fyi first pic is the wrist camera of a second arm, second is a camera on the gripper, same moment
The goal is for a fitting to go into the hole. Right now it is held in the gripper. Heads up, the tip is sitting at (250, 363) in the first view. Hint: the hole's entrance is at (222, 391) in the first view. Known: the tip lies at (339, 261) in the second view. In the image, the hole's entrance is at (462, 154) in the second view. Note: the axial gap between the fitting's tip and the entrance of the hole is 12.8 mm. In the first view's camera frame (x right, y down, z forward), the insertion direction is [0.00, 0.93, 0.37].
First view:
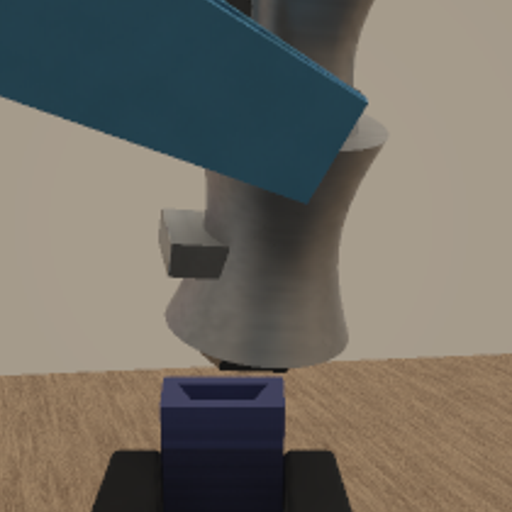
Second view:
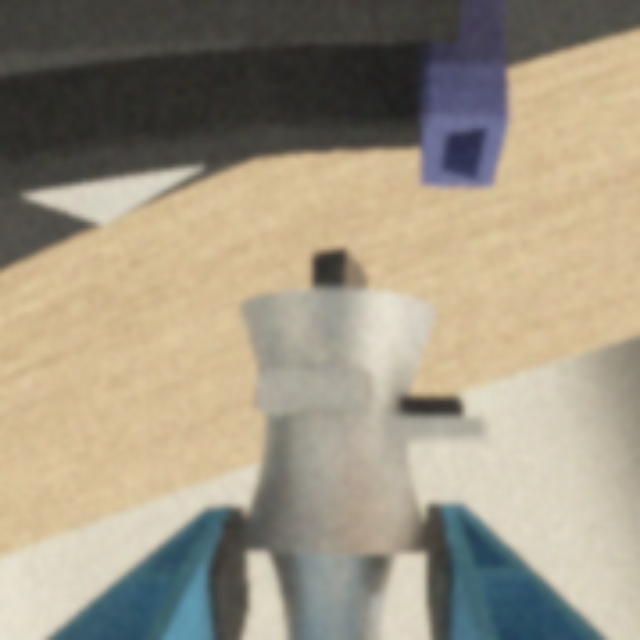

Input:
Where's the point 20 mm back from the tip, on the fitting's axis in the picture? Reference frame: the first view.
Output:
(272, 227)

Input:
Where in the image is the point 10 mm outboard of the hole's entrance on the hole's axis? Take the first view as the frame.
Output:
(222, 332)

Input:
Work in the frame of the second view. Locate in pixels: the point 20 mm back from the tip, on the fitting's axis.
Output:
(335, 426)

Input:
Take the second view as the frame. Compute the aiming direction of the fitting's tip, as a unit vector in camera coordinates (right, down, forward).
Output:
[0.01, -1.00, -0.02]

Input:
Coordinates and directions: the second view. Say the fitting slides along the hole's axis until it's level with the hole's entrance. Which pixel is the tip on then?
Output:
(342, 167)

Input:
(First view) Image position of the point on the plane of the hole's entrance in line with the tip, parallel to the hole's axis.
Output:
(250, 444)

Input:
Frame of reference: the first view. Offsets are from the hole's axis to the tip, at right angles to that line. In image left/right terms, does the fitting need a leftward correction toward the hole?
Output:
Yes

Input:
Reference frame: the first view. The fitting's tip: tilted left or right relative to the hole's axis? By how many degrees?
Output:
8° left

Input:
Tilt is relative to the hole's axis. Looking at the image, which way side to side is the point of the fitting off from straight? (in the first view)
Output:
Left

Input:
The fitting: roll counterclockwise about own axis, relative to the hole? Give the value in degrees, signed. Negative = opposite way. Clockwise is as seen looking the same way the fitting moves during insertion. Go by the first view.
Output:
+10

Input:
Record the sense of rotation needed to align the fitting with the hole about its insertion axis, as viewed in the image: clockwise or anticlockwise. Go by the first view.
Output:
clockwise

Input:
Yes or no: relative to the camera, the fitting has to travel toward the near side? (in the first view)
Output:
No
